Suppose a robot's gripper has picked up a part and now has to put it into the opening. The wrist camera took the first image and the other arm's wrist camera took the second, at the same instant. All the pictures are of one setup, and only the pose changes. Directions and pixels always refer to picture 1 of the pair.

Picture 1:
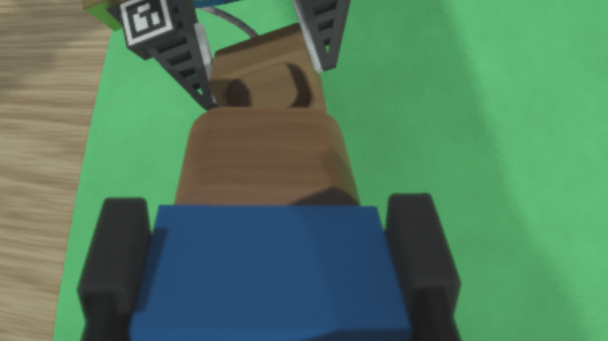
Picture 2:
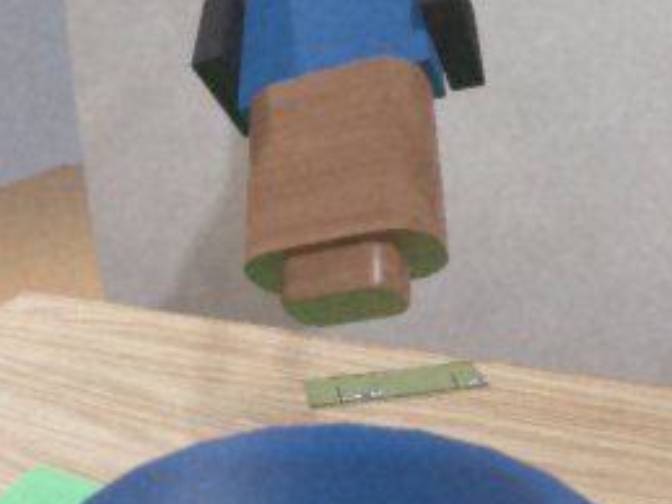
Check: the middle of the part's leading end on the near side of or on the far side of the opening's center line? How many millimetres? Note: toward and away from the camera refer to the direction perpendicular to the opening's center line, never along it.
2.3 mm to the near side
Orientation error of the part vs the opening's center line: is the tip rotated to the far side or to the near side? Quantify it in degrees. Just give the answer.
3 degrees to the far side
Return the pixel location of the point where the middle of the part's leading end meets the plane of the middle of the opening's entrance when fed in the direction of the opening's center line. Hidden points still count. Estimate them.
(265, 90)

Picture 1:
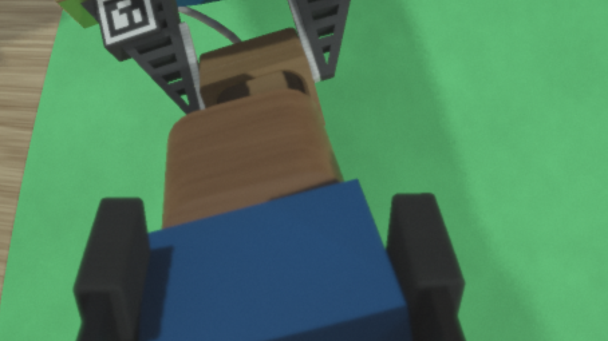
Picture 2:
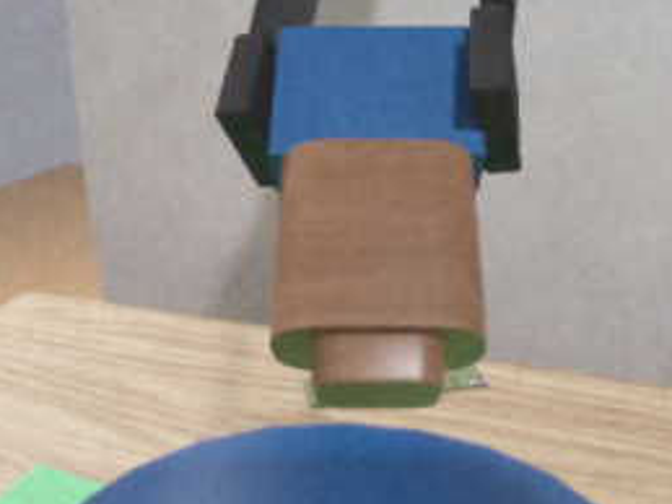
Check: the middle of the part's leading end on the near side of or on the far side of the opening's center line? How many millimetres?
1.4 mm to the near side
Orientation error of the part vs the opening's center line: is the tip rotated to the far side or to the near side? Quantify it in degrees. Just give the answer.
0 degrees
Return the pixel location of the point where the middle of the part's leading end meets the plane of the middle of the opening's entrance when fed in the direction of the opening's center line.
(241, 106)
